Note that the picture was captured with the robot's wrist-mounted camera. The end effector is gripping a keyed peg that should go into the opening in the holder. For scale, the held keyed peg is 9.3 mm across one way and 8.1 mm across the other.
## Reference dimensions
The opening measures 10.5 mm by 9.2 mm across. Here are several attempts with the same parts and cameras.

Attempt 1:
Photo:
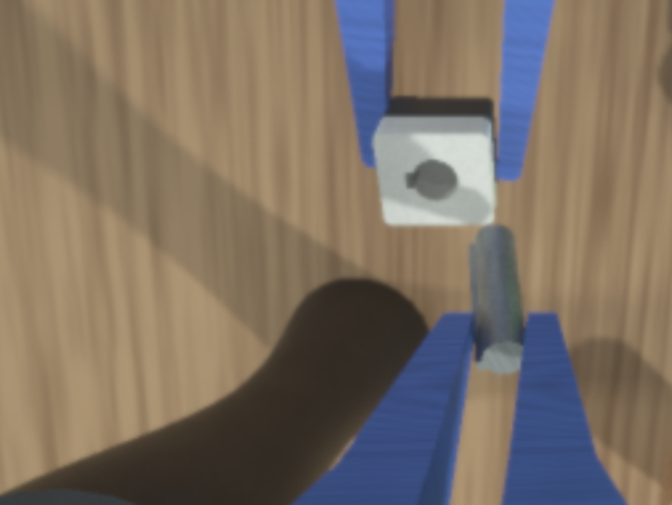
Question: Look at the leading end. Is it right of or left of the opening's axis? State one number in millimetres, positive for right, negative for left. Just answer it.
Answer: 13.6
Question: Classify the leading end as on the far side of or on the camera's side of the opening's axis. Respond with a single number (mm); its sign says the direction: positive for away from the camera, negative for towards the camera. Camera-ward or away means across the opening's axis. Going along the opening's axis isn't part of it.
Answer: 6.1

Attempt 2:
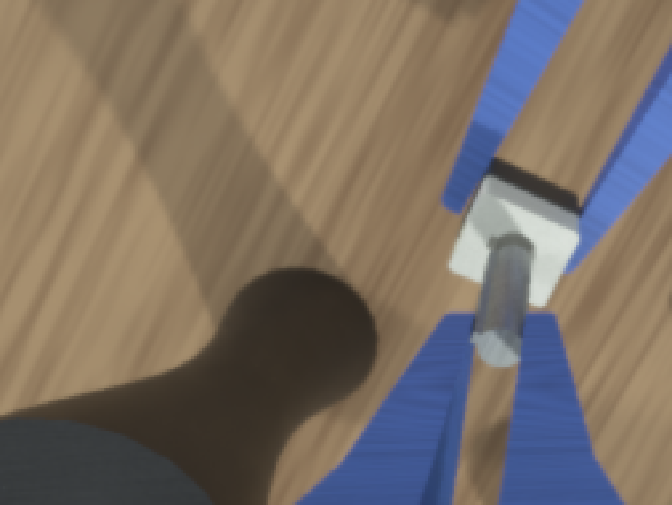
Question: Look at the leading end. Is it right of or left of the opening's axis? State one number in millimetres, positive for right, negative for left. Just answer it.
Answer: 0.1
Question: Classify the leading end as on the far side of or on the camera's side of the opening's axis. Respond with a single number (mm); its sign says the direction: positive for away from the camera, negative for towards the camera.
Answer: -0.2
